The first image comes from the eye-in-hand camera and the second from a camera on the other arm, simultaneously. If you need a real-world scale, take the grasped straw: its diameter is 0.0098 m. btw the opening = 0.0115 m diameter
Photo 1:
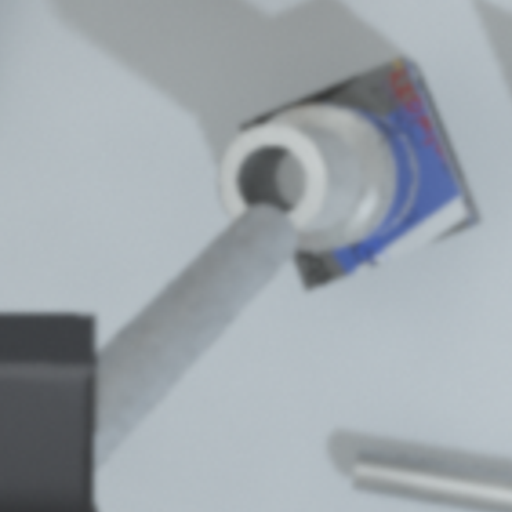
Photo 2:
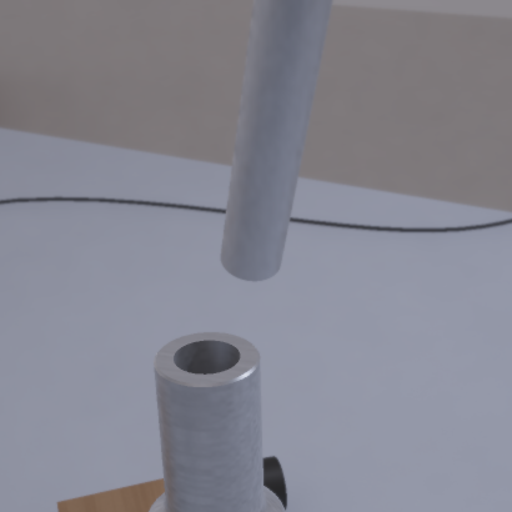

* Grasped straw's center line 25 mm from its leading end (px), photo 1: (199,304)
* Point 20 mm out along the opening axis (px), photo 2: (200,249)

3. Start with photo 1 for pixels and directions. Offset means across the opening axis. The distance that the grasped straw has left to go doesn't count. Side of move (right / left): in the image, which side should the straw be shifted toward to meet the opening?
Left

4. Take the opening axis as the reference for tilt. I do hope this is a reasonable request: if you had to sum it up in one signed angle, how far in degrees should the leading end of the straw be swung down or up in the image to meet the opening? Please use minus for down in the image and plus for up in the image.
-19°

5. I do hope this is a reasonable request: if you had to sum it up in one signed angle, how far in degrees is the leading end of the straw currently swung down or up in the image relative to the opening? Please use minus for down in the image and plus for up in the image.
+19°
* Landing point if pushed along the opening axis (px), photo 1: (292,229)

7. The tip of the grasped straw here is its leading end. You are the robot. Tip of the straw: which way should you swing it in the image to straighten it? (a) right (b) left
b

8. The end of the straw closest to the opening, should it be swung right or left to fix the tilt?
It should be swung left.
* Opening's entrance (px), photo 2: (206,356)
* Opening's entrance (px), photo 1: (271,180)

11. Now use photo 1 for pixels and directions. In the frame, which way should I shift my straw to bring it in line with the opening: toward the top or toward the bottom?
top
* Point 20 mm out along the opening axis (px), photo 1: (242,182)
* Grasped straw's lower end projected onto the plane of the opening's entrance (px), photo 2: (253,363)
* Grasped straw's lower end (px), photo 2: (250,259)
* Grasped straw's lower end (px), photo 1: (266,235)
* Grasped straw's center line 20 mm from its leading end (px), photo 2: (267,159)

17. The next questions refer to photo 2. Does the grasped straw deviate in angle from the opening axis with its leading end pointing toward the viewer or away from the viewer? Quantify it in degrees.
20 deg away

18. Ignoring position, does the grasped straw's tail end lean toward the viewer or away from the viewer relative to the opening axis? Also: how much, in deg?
20 deg toward

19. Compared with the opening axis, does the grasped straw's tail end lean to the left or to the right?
Right

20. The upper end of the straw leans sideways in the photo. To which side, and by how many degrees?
Right, 7°

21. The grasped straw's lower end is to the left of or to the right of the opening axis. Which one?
Right

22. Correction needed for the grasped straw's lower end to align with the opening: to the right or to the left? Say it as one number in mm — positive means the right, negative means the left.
-8
